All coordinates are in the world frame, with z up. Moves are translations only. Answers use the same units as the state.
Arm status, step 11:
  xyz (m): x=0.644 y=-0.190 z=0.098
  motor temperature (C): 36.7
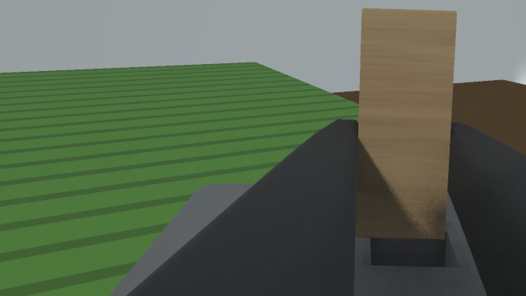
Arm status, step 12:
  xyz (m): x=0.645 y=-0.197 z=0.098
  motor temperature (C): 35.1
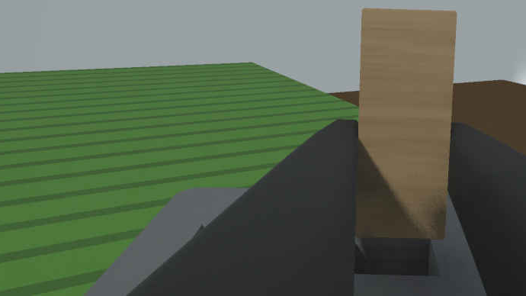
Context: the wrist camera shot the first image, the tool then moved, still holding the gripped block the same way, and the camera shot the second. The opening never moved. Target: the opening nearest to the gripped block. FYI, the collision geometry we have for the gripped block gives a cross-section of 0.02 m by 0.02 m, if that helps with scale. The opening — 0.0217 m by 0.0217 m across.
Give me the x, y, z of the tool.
x=0.645 y=-0.197 z=0.098
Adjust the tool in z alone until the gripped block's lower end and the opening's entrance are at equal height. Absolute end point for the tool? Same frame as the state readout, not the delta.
x=0.645 y=-0.197 z=0.089
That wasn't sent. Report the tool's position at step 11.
x=0.644 y=-0.190 z=0.098
